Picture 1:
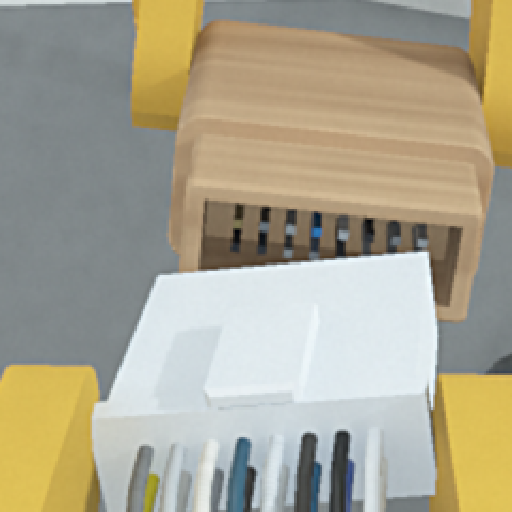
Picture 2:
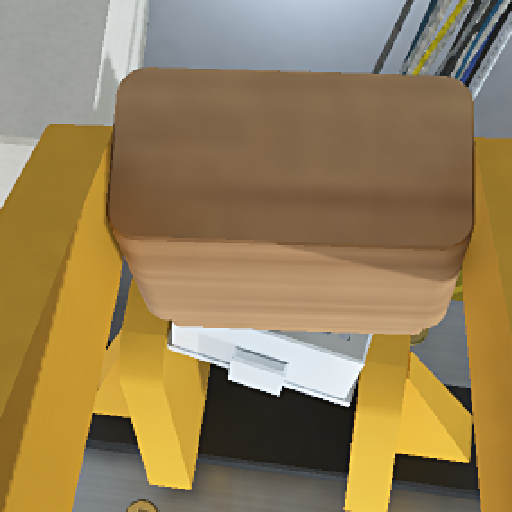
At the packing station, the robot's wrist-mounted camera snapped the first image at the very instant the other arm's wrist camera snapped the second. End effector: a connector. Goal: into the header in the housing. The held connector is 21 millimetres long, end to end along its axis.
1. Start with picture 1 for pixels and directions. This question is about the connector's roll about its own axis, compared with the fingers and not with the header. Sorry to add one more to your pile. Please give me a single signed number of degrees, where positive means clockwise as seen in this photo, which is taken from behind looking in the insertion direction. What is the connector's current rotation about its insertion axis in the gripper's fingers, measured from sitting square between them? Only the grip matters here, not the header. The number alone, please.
-9.4
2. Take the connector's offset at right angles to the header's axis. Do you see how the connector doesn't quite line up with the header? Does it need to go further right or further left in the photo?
It needs to go further right.
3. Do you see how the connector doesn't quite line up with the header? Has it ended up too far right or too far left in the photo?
It's ended up too far left.
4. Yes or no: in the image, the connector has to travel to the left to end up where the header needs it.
No
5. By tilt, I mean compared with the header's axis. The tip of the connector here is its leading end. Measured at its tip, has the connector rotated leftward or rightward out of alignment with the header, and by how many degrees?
Rightward, 4.9°
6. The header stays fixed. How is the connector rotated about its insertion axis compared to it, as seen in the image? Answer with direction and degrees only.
counterclockwise 14.7 degrees
